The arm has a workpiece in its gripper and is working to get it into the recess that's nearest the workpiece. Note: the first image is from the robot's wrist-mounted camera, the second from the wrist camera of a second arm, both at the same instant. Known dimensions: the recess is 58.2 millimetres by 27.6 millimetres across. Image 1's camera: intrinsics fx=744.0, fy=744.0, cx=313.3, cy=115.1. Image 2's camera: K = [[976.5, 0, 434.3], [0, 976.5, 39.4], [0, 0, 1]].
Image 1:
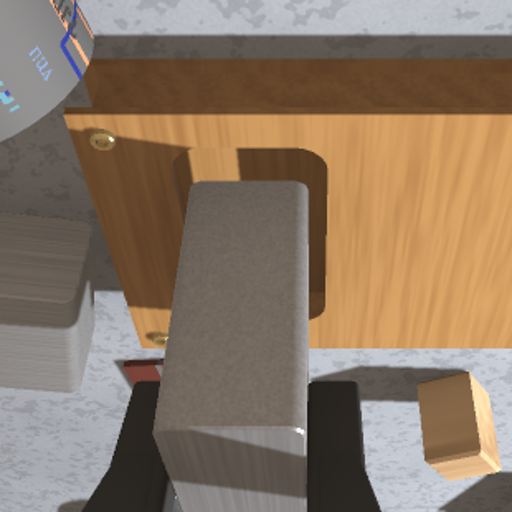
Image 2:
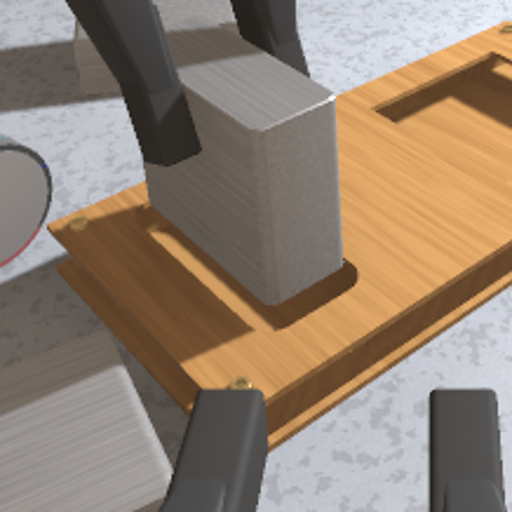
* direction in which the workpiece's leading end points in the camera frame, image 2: [0.00, 0.89, 0.46]

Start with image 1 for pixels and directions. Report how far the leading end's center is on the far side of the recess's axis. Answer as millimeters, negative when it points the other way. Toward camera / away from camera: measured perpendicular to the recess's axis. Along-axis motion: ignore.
1
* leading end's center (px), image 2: (242,231)

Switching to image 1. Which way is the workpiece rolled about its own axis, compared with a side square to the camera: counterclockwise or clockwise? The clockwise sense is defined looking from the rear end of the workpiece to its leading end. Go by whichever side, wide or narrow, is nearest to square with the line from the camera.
counterclockwise
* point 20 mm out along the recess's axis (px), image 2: (234,170)
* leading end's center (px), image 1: (256,263)
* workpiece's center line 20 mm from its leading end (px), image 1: (250,359)
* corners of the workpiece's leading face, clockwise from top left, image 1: (188,179), (307,179), (309,329), (216,329)
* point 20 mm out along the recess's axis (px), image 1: (251,338)
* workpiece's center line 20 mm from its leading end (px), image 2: (234,158)
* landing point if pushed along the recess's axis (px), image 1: (257,248)
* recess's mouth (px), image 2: (242,242)
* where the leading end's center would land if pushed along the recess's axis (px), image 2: (243,244)
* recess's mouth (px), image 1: (257,246)

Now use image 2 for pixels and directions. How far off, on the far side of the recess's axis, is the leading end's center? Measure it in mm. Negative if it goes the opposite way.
-1
